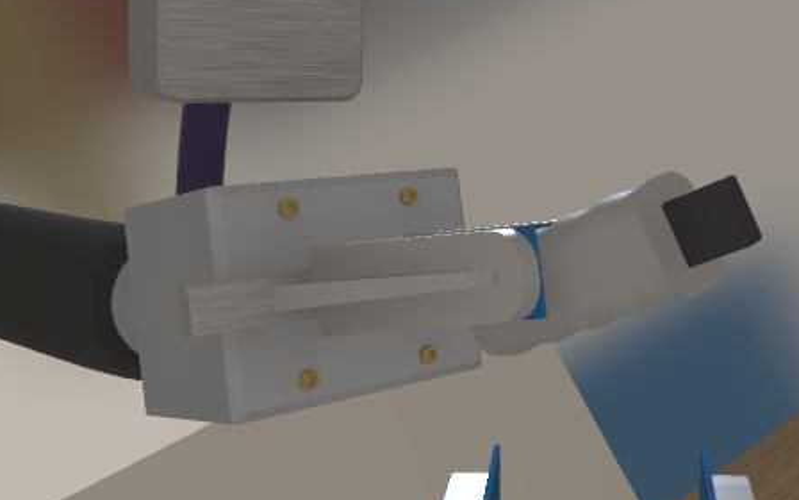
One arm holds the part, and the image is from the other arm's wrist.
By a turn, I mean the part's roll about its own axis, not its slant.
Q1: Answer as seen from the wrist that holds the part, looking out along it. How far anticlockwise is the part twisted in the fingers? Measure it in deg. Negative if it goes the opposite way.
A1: -13
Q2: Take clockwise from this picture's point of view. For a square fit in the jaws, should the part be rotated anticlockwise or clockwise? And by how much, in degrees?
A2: clockwise, 13 deg
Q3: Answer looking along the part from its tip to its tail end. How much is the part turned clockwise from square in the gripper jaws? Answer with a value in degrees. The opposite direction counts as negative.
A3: -13
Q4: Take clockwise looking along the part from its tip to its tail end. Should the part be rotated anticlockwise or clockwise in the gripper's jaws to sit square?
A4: clockwise
